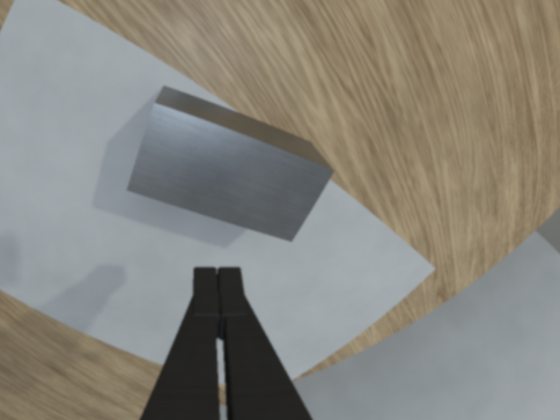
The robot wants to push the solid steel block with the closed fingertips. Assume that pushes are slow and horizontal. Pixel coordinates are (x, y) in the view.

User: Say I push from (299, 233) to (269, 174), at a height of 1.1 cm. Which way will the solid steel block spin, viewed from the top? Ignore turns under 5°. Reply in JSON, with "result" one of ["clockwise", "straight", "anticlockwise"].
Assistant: {"result": "anticlockwise"}
